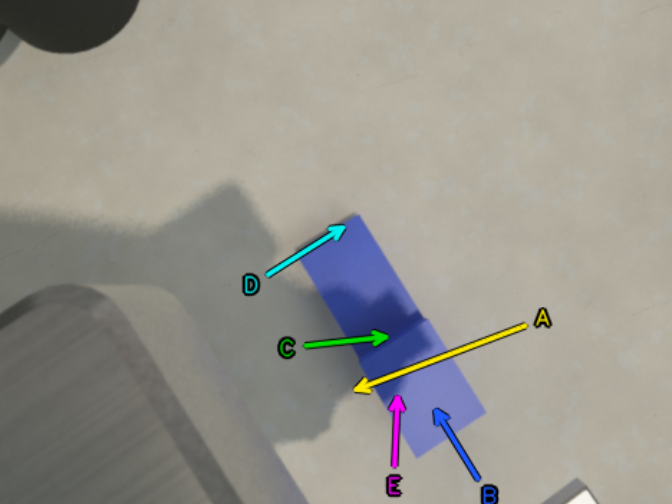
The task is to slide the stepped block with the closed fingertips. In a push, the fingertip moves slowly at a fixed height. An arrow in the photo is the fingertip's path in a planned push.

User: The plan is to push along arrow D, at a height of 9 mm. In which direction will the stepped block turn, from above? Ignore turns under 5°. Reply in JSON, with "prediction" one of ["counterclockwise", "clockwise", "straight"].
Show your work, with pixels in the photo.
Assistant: The push goes from (268, 274) to (342, 227).
In the photo, it goes mostly right.
The center of mass is at (396, 346).
The push's line passes above the center of mass.
Pushing right, above the center of mass, turns it clockwise.
Answer: {"prediction": "clockwise"}
